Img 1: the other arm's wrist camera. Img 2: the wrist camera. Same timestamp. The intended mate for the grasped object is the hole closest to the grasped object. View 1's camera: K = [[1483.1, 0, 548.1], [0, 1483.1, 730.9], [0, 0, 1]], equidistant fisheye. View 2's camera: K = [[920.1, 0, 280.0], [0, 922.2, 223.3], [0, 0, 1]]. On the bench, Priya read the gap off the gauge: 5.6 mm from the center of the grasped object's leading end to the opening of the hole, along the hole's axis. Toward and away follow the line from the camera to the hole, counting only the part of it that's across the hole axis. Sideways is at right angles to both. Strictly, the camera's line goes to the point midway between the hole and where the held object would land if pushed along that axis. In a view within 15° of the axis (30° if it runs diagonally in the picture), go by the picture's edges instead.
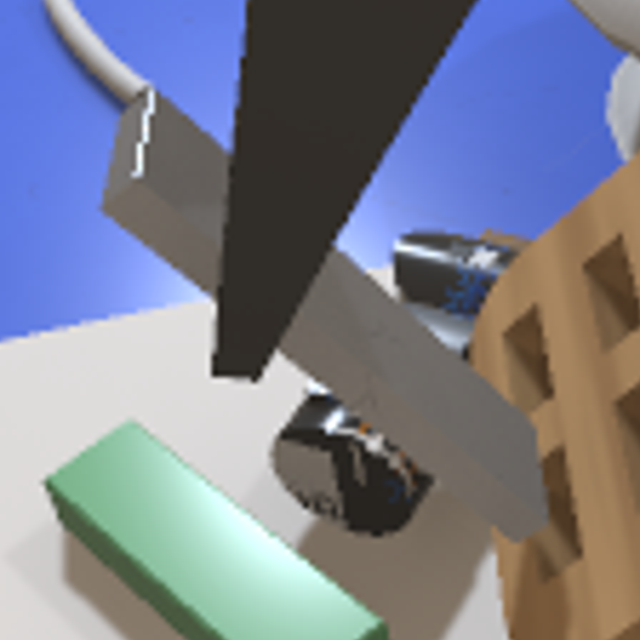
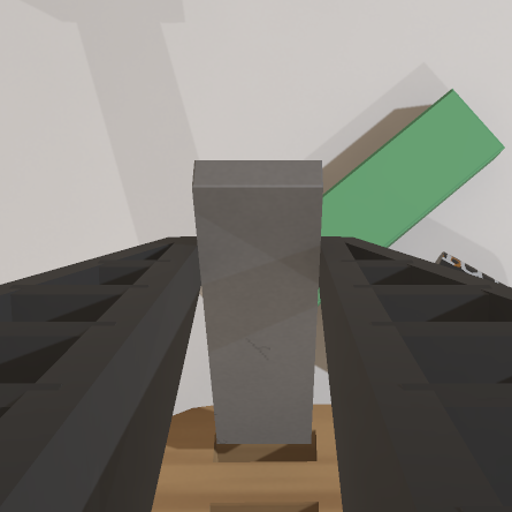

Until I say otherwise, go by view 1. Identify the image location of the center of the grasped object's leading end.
x=526, y=483
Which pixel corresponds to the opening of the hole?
x=551, y=513
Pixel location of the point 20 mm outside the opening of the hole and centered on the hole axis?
x=418, y=436
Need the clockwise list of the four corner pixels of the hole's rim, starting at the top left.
x=522, y=473, x=562, y=441, x=583, y=556, x=539, y=588
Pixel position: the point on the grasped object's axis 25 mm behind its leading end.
x=378, y=356
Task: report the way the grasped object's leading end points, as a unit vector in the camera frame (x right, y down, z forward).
[0.58, 0.41, 0.70]
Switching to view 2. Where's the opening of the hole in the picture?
x=265, y=445
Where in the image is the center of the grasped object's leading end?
x=264, y=432
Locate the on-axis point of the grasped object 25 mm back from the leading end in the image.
x=262, y=343
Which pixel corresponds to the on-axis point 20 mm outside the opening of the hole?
x=261, y=364
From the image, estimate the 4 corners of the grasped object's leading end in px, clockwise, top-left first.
x=218, y=419, x=310, y=419, x=311, y=444, x=217, y=444
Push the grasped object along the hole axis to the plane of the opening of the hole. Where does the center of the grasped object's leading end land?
x=265, y=453
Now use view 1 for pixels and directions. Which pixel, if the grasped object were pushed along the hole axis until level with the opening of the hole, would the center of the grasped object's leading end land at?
x=561, y=505
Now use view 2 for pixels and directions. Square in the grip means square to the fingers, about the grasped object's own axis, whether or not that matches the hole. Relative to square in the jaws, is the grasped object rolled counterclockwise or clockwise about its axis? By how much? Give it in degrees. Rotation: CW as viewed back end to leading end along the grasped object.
0°
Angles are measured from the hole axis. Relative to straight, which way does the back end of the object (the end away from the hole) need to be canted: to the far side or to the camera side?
Far side
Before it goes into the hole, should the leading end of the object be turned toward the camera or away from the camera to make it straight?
toward
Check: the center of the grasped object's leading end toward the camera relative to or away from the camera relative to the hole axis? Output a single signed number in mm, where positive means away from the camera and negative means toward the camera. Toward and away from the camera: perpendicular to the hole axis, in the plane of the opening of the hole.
-1.7
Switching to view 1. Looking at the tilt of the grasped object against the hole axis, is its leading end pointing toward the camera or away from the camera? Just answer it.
Away
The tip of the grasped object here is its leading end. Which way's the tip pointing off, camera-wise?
Away from the camera.
